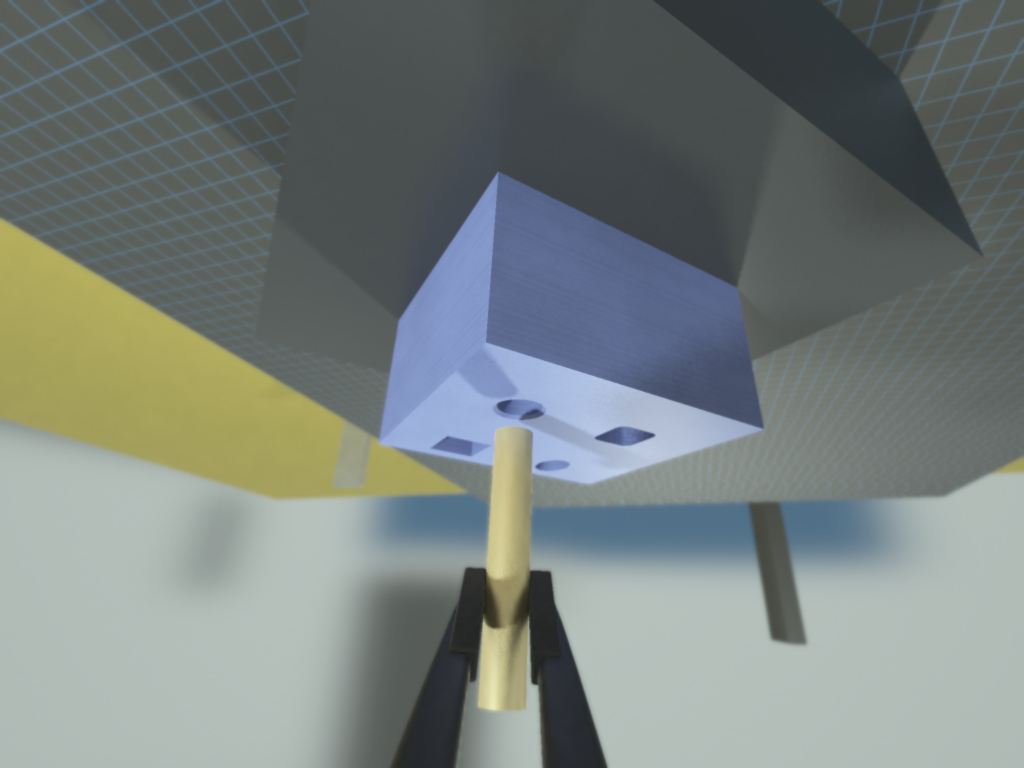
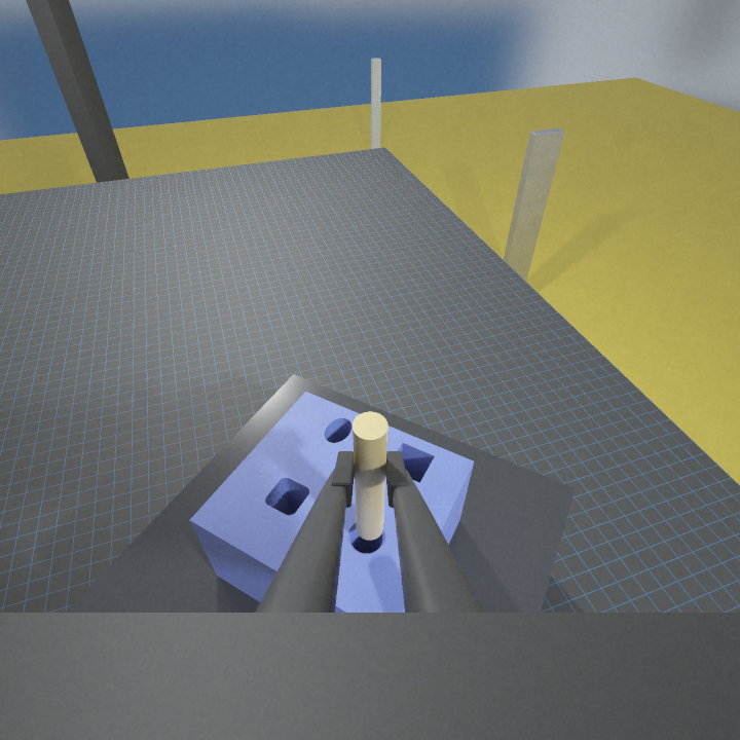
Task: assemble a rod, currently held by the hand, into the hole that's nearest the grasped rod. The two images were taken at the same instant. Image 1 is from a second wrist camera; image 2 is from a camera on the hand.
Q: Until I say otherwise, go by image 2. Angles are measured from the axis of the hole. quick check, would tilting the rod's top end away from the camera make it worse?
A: no
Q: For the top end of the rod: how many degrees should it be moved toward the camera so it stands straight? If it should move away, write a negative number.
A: -2°
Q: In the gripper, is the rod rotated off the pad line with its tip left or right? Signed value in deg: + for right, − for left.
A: 0
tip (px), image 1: [514, 433]
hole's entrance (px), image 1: [519, 410]
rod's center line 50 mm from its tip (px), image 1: [505, 629]
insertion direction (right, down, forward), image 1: [0.04, -0.90, 0.43]
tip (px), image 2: [369, 527]
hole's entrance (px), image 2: [366, 536]
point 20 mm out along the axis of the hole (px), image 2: [366, 510]
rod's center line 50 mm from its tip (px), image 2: [370, 454]
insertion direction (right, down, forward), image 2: [0.00, 0.73, 0.68]
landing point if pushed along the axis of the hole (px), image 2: [369, 536]
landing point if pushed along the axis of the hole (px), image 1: [514, 410]
